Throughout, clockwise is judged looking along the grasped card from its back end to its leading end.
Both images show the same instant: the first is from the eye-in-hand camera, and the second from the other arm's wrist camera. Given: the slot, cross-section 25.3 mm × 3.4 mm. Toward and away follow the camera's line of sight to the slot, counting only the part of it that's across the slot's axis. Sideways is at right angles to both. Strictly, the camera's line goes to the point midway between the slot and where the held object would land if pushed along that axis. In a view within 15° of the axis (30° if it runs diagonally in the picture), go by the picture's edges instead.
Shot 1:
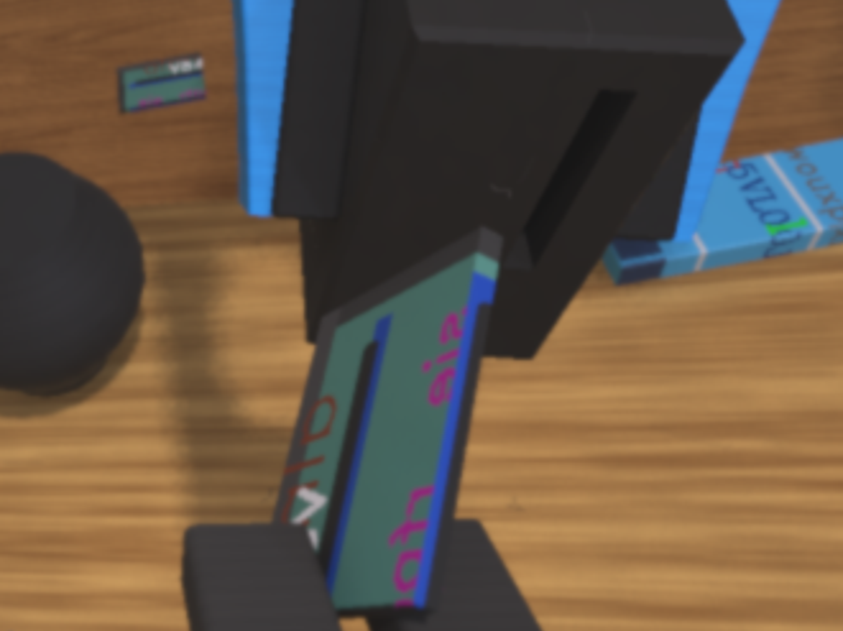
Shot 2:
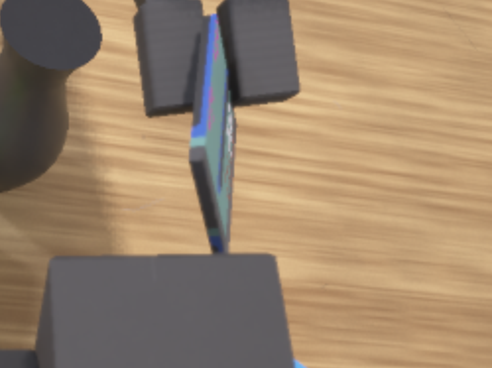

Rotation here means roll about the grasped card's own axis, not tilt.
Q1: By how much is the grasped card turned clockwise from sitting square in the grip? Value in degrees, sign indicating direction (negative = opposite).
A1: 19

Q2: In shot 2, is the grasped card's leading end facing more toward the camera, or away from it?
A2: toward
